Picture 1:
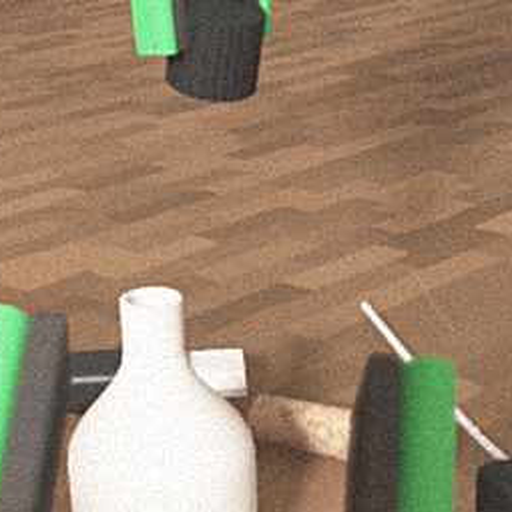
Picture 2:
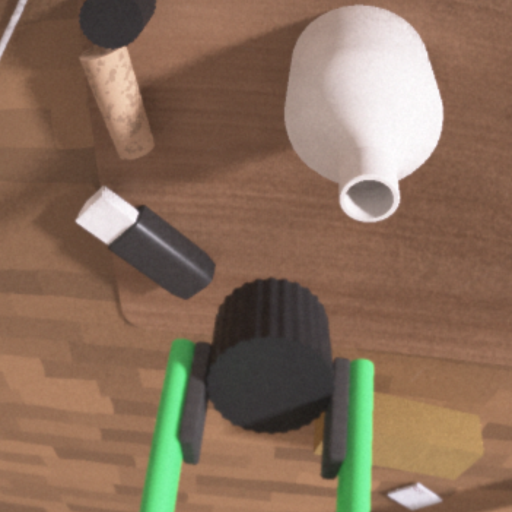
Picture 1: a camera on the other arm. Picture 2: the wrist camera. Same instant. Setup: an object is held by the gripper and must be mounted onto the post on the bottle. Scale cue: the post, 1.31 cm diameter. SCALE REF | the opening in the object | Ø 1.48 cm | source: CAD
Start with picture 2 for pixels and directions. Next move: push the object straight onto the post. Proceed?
No. Tilt the object's tail end 4° left and 14° to the far side, pivoting on its leading end. Move the object 18 mm right and 5 mm to the far side. Then guide it straight on.
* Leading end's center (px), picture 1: (211, 82)
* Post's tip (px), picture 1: (151, 297)
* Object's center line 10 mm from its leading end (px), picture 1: (216, 34)
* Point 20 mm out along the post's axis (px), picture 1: (144, 204)
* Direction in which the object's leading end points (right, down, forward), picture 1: [-0.14, 0.77, 0.63]
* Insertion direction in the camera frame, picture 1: [0.02, 0.88, 0.47]
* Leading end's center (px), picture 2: (271, 326)
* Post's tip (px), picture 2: (369, 199)
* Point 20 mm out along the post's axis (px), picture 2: (372, 261)
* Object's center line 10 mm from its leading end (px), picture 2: (271, 364)
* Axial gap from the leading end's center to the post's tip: 41 mm
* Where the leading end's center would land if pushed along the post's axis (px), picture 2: (286, 179)
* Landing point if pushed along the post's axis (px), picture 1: (219, 277)
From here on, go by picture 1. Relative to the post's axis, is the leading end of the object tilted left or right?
Left
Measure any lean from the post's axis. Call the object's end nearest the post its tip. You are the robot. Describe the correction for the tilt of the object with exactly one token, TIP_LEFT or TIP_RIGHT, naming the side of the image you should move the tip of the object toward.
TIP_RIGHT
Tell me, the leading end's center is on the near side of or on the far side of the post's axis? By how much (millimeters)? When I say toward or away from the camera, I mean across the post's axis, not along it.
11 mm to the far side
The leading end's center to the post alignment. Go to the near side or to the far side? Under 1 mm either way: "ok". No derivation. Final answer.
Near side
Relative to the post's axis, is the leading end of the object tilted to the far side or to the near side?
Far side
